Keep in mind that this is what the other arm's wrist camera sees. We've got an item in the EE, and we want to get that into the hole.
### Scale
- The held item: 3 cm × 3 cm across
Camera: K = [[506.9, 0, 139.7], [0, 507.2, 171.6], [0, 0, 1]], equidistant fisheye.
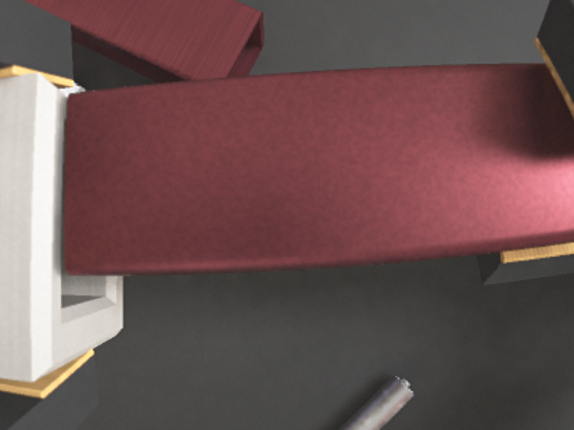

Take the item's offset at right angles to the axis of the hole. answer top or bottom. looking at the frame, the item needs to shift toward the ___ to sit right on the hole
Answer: bottom

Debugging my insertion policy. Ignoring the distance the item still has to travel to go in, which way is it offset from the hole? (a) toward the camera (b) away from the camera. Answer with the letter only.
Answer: a

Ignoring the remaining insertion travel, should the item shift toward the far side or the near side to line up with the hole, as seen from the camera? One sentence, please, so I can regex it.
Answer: It should shift toward the far side.

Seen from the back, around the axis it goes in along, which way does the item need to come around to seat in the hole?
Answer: Counterclockwise

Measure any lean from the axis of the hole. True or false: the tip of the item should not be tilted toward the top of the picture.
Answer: False

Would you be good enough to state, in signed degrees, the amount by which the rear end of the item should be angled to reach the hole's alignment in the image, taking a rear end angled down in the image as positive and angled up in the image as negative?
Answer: +2°

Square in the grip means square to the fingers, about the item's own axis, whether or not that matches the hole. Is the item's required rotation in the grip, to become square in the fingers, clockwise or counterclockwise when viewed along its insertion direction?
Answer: Clockwise
